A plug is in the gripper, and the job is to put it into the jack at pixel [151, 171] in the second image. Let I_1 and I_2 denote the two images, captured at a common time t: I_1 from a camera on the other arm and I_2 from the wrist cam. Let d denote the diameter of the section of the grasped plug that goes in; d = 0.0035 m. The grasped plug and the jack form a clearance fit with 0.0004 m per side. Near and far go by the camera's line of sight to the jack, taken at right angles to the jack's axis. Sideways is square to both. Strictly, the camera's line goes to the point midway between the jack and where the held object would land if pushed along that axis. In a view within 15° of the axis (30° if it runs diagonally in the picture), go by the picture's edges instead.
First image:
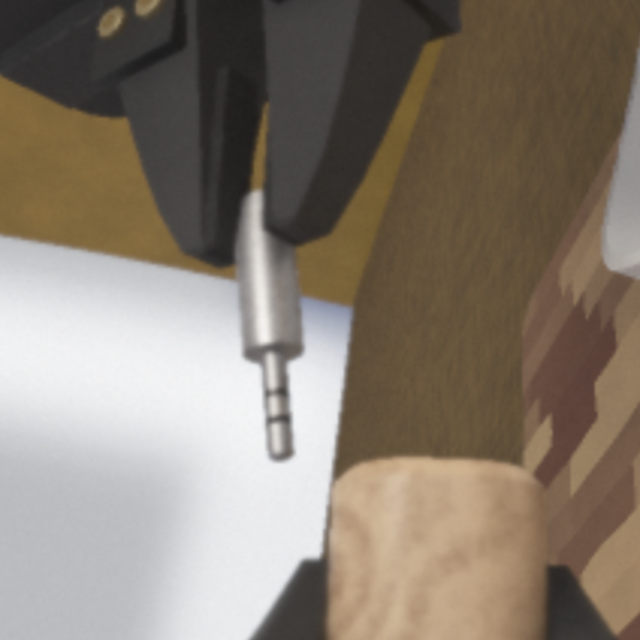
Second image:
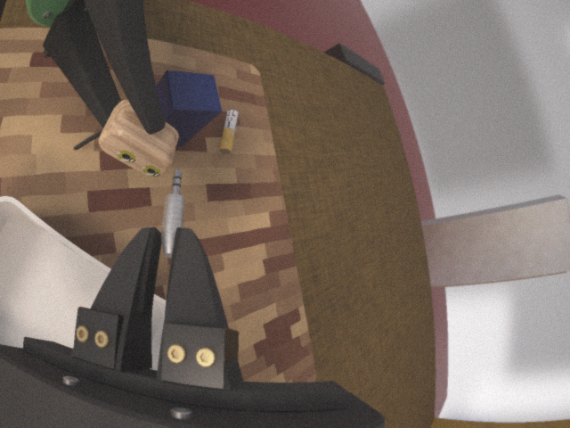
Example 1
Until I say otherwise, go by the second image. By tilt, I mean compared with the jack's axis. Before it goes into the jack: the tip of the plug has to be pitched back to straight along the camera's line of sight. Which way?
Toward the lens
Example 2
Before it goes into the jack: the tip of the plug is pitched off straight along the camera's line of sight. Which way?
Away from the lens
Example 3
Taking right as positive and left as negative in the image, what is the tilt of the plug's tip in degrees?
-5.0°
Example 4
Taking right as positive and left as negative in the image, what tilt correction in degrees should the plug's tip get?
5.0°
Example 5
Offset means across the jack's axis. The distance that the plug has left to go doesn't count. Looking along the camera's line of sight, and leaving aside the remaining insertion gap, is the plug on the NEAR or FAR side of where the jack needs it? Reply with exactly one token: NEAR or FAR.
NEAR
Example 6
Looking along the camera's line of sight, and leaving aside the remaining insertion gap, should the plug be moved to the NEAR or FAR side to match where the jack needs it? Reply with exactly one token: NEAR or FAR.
FAR
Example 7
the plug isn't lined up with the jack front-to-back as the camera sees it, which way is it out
forward, toward the camera
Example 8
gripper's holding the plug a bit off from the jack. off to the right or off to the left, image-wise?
to the right
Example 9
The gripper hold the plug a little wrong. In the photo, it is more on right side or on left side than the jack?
Right side
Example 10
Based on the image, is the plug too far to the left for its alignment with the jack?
No
